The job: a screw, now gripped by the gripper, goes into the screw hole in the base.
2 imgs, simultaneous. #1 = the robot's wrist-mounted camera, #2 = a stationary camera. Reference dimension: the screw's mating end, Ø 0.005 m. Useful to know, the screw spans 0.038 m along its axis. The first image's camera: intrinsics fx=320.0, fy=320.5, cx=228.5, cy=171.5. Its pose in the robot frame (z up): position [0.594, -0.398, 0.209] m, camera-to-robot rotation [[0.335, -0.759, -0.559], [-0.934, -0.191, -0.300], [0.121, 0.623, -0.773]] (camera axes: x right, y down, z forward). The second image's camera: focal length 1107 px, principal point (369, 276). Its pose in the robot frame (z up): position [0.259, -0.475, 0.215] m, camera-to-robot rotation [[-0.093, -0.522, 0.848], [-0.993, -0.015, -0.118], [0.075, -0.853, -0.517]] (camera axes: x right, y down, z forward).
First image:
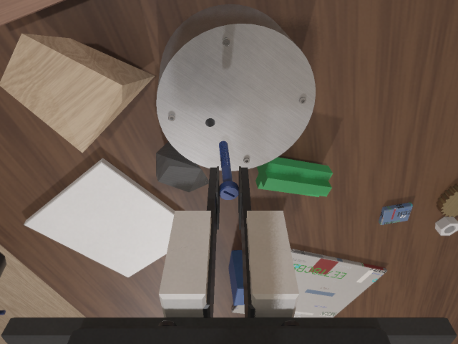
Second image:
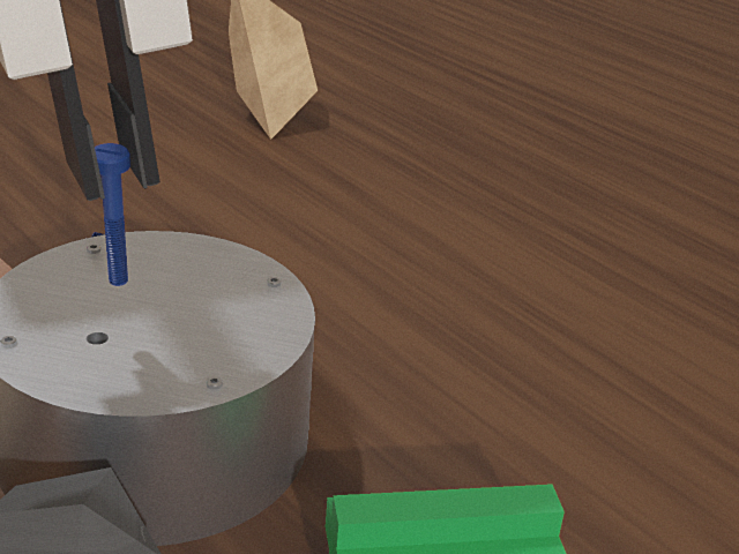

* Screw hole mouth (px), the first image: (210, 122)
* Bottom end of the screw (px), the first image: (223, 144)
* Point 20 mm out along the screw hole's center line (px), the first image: (213, 141)
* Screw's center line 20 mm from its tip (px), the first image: (226, 168)
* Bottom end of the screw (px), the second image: (118, 281)
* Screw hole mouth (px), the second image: (97, 338)
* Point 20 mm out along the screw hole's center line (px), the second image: (93, 274)
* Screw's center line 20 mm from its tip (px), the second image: (113, 215)
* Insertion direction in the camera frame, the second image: [-0.07, 0.85, 0.52]
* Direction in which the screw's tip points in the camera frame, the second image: [-0.07, 0.81, 0.58]
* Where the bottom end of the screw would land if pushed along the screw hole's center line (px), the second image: (121, 341)
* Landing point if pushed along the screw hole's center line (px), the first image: (219, 126)
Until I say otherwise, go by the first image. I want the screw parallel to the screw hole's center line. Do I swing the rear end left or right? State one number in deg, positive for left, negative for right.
-2
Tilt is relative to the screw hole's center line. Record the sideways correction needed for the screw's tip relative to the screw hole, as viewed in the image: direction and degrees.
Left, 2°
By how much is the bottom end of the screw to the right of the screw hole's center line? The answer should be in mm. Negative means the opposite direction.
5.2
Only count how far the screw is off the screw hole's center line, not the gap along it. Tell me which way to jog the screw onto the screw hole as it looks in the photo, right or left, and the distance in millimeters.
Left, 5.2 millimeters
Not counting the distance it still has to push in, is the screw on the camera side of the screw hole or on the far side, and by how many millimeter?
On the far side, 3.9 mm.
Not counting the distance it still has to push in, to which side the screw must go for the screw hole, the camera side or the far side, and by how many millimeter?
To the camera side, 3.9 mm.
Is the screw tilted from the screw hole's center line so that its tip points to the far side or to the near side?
Near side
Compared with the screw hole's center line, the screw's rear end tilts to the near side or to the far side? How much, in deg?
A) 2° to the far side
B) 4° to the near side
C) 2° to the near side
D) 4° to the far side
D
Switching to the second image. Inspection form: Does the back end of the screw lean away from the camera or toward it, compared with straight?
The back end leans 4° toward the camera.
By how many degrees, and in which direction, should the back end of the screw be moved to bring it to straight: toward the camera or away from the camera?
4°, away from the camera
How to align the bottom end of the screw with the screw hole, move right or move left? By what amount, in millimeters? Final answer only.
Left, 6.2 mm
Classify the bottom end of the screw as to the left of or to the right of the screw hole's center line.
Right
